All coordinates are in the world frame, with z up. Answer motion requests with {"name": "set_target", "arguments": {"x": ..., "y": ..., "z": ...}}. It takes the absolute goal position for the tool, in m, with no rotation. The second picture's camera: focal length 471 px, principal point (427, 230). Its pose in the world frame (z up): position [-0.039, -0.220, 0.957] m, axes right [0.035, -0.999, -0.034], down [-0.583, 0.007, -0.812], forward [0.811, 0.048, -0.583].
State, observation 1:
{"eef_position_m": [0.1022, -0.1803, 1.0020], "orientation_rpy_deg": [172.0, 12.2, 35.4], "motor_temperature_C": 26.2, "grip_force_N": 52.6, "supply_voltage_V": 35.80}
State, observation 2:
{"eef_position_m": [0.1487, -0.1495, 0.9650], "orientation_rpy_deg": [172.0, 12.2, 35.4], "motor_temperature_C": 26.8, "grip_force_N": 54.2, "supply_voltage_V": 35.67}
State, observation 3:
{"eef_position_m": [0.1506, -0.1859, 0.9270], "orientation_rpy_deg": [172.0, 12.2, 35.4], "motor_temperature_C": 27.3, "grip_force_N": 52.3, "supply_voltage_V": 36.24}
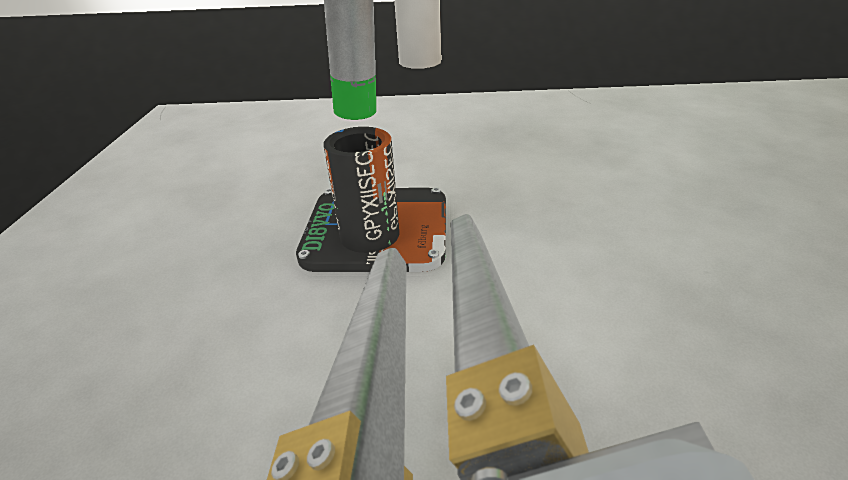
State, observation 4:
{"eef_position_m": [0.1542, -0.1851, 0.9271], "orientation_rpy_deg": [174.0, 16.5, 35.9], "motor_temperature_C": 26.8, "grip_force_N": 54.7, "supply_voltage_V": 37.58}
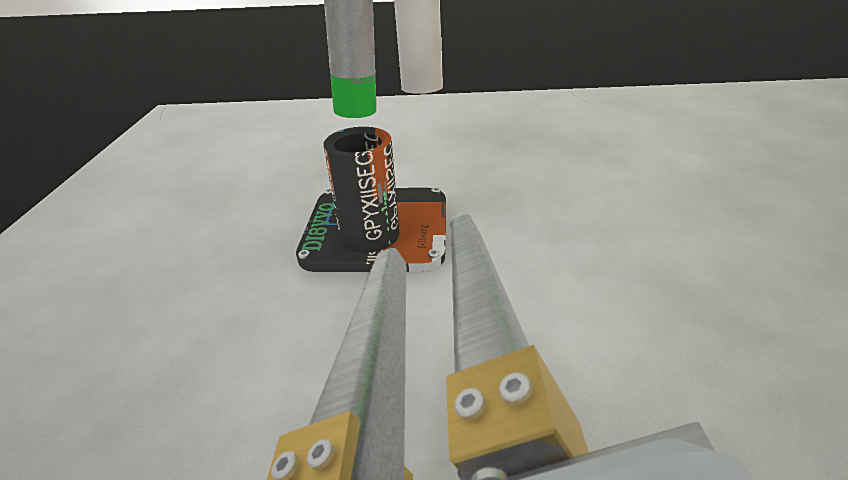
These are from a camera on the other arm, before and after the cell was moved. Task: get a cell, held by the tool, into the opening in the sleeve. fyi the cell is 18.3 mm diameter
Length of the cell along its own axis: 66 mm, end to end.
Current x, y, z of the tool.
[0.1542, -0.1851, 0.9271]
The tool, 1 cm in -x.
{"name": "set_target", "arguments": {"x": 0.1442, "y": -0.1851, "z": 0.9271}}
